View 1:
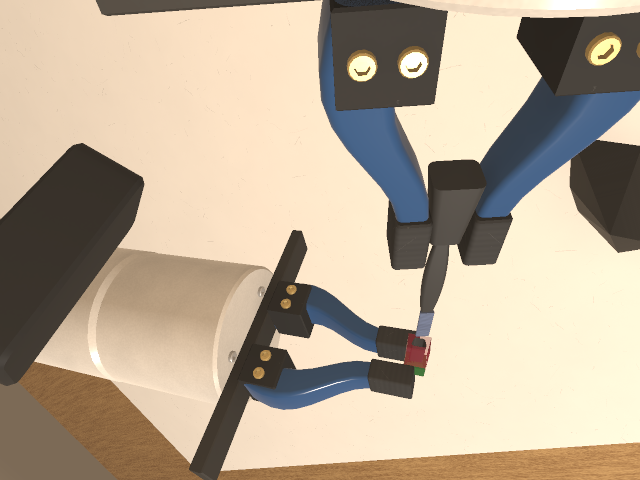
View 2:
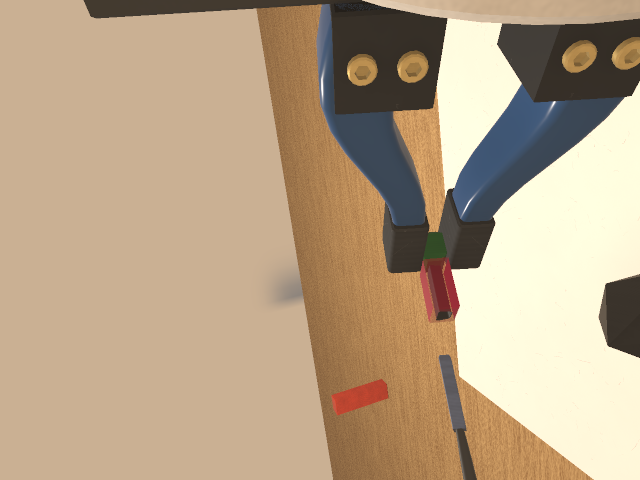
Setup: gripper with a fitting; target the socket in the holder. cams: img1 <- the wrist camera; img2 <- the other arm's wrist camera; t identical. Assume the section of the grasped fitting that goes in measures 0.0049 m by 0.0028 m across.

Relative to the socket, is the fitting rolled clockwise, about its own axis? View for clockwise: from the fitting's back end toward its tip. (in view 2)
no
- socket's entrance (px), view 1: x=419, y=342
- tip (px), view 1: x=421, y=333
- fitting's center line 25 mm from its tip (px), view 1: x=429, y=295
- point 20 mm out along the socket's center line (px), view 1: x=425, y=315
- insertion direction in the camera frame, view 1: [0.06, 0.64, 0.77]
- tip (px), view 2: x=444, y=357
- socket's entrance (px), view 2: x=444, y=315
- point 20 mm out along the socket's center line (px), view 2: x=461, y=396
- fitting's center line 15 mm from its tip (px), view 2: x=458, y=422
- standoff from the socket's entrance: 10.7 mm
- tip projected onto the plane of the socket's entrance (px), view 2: x=436, y=316
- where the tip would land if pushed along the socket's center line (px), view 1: x=418, y=347
